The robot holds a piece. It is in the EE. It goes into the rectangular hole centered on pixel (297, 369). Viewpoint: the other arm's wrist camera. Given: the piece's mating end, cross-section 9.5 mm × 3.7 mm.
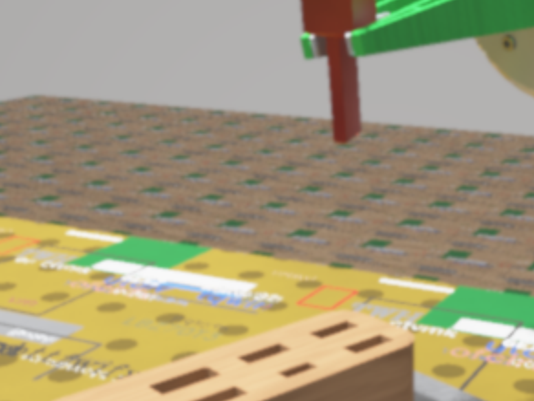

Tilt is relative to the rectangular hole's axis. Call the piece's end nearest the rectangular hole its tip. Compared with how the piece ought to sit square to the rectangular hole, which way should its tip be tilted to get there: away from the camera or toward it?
Toward it
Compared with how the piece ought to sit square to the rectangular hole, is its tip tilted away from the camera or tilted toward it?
Away from the camera
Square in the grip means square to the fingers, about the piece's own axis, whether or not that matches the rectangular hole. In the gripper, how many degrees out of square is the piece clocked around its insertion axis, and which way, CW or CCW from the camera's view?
21° CCW
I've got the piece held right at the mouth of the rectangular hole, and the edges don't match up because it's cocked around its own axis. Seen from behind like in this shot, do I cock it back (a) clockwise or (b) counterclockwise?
a
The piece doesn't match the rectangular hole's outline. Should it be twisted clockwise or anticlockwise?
clockwise
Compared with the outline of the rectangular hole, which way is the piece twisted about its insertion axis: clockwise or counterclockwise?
It's twisted counterclockwise.
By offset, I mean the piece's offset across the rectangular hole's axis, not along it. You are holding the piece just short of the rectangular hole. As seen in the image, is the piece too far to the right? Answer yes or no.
Yes
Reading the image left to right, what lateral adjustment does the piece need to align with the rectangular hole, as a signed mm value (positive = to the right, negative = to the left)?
-13.7 mm
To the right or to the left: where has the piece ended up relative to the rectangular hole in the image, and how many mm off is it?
To the right, 13.7 mm
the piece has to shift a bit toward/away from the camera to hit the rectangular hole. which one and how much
toward, 22.6 mm
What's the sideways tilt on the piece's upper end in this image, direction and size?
Left, 3°
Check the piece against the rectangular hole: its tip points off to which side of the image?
Right
